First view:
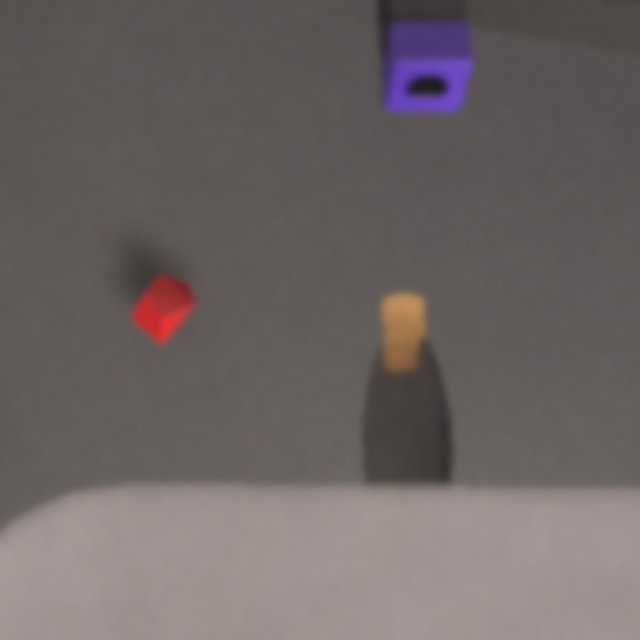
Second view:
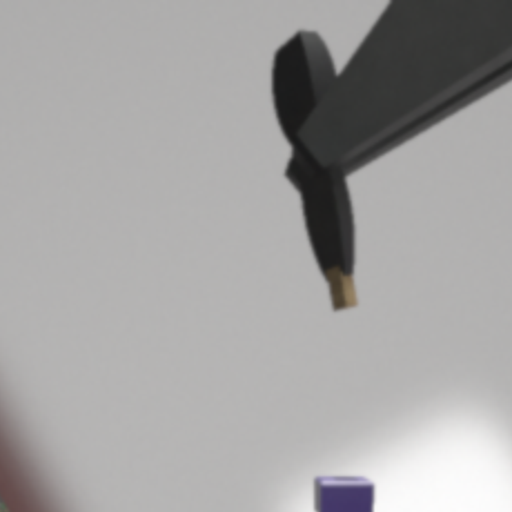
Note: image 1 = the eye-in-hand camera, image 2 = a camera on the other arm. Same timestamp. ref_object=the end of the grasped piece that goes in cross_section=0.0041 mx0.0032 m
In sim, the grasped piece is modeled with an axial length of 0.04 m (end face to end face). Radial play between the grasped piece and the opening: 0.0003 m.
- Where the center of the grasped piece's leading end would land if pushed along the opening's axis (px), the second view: (340, 476)

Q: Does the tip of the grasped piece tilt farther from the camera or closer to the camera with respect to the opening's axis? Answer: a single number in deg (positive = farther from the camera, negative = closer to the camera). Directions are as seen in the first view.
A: -12

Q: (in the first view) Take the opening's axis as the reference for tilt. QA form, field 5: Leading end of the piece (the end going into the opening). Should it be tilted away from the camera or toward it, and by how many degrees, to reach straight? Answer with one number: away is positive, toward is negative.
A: 12°
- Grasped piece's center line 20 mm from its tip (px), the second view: (320, 177)
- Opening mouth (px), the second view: (343, 478)
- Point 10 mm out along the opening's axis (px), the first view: (433, 164)

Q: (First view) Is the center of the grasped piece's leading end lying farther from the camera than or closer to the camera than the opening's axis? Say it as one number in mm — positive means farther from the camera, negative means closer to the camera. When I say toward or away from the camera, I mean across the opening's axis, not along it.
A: -1.0

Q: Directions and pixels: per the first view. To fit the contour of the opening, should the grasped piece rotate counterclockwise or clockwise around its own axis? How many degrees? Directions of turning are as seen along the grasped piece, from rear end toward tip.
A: 31 degrees clockwise
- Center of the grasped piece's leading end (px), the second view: (345, 308)
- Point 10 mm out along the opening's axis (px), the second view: (345, 415)
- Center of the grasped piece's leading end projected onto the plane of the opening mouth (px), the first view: (388, 87)
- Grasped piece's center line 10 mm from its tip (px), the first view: (405, 397)
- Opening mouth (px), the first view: (426, 88)
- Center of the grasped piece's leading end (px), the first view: (403, 300)
